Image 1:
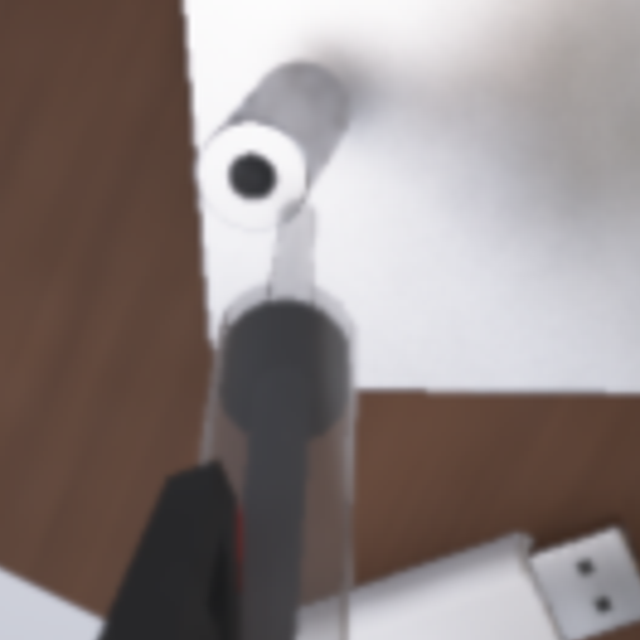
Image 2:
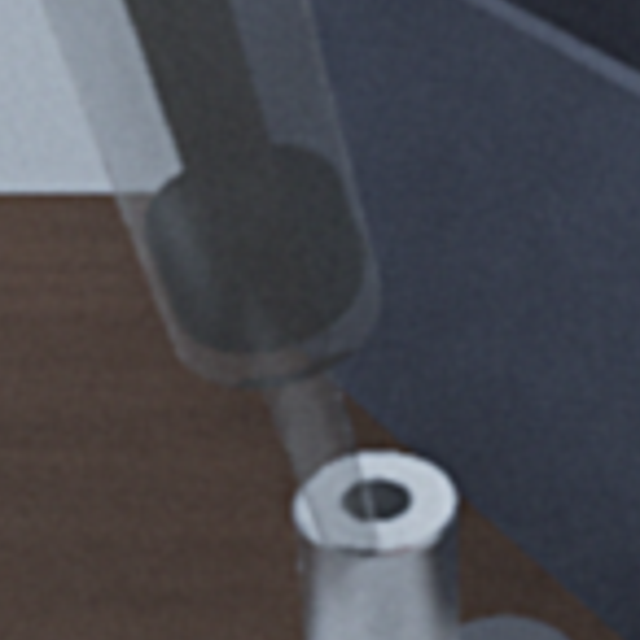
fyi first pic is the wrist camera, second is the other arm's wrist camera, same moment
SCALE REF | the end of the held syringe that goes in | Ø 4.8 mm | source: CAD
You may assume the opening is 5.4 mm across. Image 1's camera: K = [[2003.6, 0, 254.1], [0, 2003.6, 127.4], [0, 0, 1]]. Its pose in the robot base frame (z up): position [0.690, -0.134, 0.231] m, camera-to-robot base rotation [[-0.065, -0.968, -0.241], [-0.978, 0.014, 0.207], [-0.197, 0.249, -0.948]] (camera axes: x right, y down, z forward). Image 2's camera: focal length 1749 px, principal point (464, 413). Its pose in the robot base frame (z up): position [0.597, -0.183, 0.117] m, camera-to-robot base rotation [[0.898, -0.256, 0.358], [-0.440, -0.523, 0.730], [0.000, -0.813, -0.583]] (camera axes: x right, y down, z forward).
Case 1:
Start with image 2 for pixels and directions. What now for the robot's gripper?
Swing the held syringe's rear end 9° to the right and 11° away from the viewer, pivoting on its tip. Move the held syringe 0.002 m to the right and 0.006 m away from the viewer. Then slide it straight in.
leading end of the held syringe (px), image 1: (298, 214)
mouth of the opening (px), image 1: (252, 176)
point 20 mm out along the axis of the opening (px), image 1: (209, 235)
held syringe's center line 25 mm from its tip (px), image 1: (286, 350)
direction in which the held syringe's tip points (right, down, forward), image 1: [0.06, -0.46, 0.89]
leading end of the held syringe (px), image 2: (352, 545)
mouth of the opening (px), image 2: (376, 500)
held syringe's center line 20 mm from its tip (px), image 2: (288, 346)
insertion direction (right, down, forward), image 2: [0.00, 0.81, 0.58]
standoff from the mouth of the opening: 0.001 m
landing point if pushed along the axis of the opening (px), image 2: (352, 552)
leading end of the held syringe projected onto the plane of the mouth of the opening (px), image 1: (299, 212)
